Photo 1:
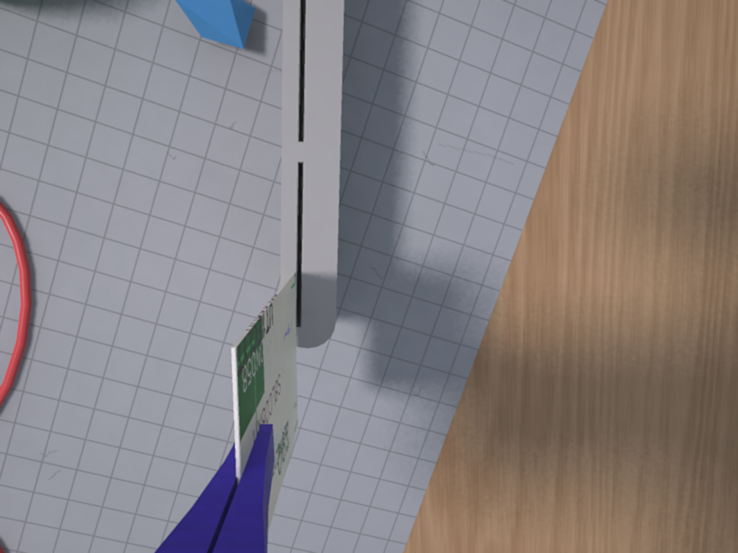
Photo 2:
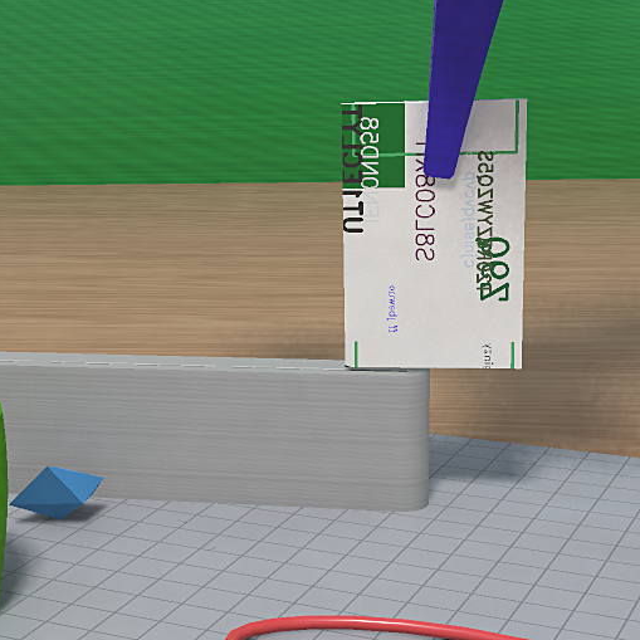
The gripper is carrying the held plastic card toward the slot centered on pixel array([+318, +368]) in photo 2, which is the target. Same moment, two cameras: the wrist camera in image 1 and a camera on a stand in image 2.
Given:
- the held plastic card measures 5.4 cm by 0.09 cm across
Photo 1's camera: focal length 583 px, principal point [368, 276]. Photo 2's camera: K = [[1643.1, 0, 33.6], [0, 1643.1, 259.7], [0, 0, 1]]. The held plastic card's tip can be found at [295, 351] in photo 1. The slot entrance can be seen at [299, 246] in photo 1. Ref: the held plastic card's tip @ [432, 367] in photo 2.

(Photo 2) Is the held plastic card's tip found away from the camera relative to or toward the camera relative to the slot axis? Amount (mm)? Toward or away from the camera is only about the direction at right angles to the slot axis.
2.5 mm toward
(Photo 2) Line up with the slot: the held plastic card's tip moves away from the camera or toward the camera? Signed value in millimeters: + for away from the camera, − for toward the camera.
2.5
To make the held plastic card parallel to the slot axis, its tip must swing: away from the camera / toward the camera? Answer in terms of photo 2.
Toward
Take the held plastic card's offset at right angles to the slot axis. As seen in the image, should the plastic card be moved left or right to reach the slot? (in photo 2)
Left
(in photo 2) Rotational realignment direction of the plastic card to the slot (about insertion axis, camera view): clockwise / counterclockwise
clockwise
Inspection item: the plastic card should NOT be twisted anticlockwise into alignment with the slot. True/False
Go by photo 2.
True
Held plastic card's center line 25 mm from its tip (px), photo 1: [284, 376]
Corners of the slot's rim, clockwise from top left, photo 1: [298, 164], [303, 164], [301, 325], [296, 325]
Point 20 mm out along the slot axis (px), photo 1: [301, 255]
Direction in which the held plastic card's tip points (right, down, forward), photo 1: [0.00, -0.17, 0.99]
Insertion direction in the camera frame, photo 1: [-0.14, -0.18, 0.97]
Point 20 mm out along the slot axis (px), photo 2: [318, 308]
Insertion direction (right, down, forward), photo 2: [0.03, 0.98, 0.18]
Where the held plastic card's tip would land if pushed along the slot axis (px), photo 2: [432, 372]
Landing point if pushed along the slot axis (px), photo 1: [295, 350]
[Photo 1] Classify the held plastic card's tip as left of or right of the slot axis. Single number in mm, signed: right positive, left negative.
-2.3
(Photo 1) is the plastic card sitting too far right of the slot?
no
